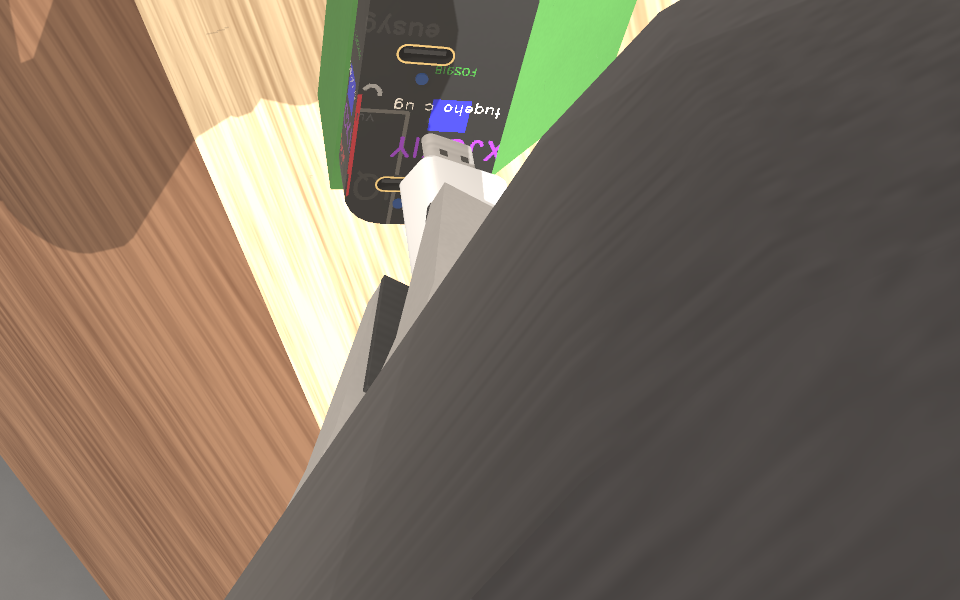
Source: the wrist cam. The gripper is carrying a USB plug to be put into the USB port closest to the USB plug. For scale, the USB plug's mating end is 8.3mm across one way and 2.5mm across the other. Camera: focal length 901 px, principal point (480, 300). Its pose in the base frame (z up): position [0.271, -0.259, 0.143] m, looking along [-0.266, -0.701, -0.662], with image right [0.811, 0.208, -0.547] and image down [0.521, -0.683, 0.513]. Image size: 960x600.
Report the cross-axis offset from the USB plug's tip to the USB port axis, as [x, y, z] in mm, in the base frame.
[-0.9, 4.7, 0.9]

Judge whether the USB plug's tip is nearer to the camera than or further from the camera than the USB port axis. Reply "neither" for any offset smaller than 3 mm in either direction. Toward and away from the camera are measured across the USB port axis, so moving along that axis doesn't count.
further

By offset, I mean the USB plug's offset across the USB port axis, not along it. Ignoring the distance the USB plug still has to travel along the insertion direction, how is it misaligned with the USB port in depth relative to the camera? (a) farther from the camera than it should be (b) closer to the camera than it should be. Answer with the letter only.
a

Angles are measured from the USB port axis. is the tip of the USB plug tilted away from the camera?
no

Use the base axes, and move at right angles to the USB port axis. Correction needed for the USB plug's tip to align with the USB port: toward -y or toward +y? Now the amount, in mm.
+y, 4.7 mm

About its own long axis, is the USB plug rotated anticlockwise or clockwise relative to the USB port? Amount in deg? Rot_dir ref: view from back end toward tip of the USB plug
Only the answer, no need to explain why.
clockwise, 21°

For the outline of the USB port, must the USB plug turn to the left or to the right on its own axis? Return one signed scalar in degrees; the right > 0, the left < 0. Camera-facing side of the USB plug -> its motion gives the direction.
-21

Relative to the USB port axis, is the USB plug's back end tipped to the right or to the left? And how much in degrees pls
left, 5°

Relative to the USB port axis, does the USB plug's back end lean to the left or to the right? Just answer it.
left

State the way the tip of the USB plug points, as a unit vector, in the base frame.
[-0.70, 0.21, -0.68]

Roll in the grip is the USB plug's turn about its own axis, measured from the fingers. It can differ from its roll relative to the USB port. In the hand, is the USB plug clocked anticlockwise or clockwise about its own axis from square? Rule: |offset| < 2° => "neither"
neither

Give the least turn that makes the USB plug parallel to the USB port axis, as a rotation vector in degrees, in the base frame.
[-8, 0, 9]

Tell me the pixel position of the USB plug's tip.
(446, 143)

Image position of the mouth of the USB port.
(426, 55)

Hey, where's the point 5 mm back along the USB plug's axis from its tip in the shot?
(451, 170)

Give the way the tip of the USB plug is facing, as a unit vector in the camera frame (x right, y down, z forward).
[-0.15, -0.86, 0.49]

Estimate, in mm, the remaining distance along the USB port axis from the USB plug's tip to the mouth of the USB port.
15.7 mm

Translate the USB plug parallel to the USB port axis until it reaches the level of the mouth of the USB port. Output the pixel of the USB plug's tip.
(429, 82)
